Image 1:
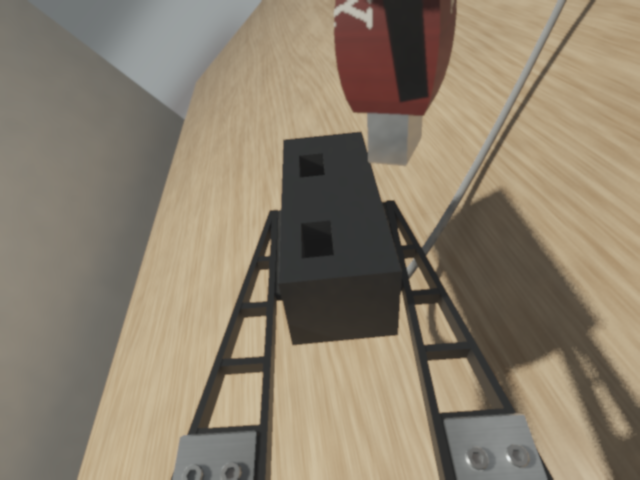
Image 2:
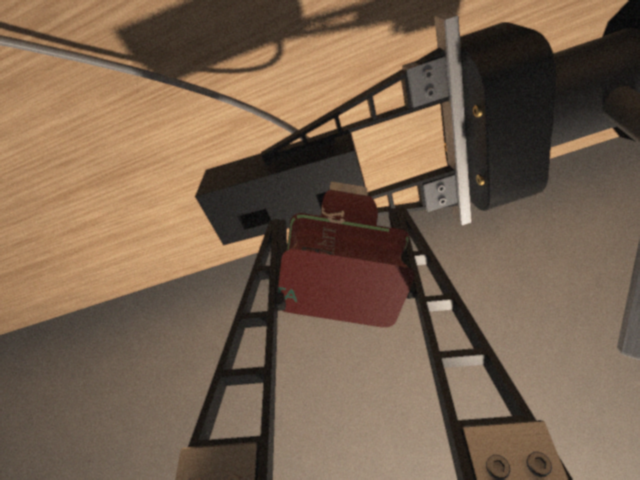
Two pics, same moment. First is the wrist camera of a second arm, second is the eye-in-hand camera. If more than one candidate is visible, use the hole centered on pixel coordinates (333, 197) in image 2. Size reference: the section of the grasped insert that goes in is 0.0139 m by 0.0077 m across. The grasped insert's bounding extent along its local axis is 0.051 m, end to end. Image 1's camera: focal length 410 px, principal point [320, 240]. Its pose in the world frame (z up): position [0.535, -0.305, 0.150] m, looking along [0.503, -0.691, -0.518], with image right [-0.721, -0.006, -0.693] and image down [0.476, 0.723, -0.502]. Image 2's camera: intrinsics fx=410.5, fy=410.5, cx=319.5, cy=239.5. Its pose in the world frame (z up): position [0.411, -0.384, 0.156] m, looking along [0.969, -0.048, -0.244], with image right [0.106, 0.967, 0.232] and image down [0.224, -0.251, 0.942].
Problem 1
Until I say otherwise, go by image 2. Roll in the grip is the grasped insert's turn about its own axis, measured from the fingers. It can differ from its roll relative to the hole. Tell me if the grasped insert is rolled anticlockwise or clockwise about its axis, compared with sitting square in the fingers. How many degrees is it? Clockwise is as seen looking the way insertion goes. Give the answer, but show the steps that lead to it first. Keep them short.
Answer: Across its tip, its midline runs from [329, 189] to [364, 195]
Square in the fingers, that would run from [329, 193] to [364, 191]
So it's rolled about 14° clockwise
=> clockwise, 14°

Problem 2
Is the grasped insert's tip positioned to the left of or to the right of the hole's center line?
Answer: right

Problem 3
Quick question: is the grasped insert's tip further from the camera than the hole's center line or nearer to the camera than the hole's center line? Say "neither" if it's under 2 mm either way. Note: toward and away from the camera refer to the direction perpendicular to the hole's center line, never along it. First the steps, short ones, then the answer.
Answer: Image 2: tip at [347, 192], hole at [333, 197]
Image 1: tip at [395, 151], hole at [316, 238]
Let g be the gap along the axis, d the offset away from image 2's camera, and s the offset to the right in image 2
s ≈ 6.0 mm
In image 2 it looks -1.5 mm out along the axis: 0.53 g + 0.85 d - 0.02 s = -1.5
In image 1 it looks 16.0 mm out along the axis: 0.76 g + 0.13 d - 0.64 s = 16.0
Solving: g = 29.5 mm, d = -20.0 mm
=> nearer

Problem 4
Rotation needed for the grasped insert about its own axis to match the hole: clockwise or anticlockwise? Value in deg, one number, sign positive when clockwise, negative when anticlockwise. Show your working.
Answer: Across its tip, its midline runs from [329, 189] to [364, 195]
Matched to the hole, that would run from [330, 196] to [364, 188]
So it's rolled about 25° clockwise
=> -25
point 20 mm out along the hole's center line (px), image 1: [309, 175]
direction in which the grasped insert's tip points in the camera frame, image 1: [0.09, 0.82, 0.57]
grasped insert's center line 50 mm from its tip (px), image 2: [342, 288]
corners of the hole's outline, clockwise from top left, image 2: [315, 194], [346, 186], [351, 201], [320, 209]
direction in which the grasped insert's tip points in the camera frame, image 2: [0.08, -0.63, 0.77]
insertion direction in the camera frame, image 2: [-0.02, -0.61, 0.79]
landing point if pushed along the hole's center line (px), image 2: [341, 157]
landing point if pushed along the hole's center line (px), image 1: [392, 254]

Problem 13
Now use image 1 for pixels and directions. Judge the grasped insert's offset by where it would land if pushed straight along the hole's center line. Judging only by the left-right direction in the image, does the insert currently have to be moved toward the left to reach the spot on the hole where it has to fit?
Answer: Yes

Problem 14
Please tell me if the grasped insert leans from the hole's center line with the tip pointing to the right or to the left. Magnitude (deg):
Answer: 0°
